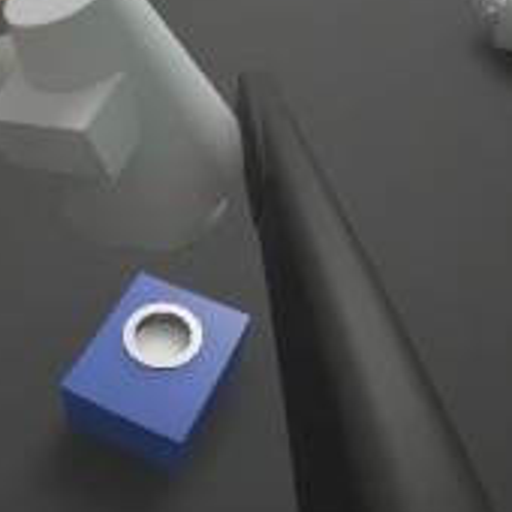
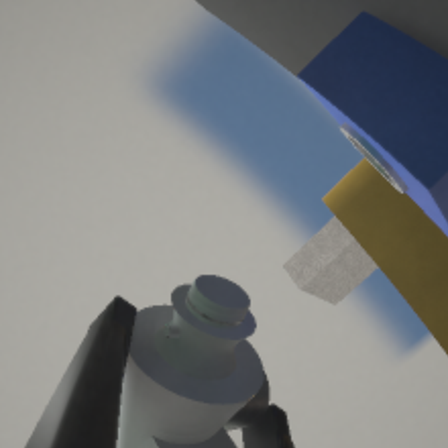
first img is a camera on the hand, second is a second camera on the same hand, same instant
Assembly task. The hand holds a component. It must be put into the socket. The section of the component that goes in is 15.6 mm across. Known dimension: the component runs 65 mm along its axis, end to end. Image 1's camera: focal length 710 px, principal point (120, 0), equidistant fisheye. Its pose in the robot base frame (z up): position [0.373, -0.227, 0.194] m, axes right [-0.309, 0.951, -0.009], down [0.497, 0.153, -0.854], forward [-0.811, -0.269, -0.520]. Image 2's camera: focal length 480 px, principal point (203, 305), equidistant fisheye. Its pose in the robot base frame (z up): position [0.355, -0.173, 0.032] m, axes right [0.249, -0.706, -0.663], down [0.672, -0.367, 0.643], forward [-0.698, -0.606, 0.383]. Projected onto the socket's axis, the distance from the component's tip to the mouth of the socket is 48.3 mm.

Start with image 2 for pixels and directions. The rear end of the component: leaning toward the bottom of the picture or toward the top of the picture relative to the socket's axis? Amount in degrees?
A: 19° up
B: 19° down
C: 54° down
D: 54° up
B

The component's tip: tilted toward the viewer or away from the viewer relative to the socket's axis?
toward

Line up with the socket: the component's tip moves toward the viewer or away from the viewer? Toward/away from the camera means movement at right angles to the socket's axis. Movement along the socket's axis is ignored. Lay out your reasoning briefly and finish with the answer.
Image 2: tip at (222, 291), socket at (371, 160)
Image 1: tip at (181, 223), socket at (162, 334)
Let g be the gap along the axis, d the offset away from image 2's camera, and s the offset downward in image 2
s ≈ -2.2 mm
In image 2 it looks 48.0 mm out along the axis: 1.0 g + 0.07 d = 48.0
In image 1 it looks 25.2 mm out along the axis: 0.53 g + 0.74 d - 0.42 s = 25.2
Solving: g = 48.1 mm, d = -1.7 mm
Final answer: away
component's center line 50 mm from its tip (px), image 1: (94, 54)
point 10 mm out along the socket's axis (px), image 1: (164, 315)
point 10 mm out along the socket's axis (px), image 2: (341, 189)
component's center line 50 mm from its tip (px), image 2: (162, 423)
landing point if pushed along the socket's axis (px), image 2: (365, 153)
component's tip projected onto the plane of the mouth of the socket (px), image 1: (172, 336)
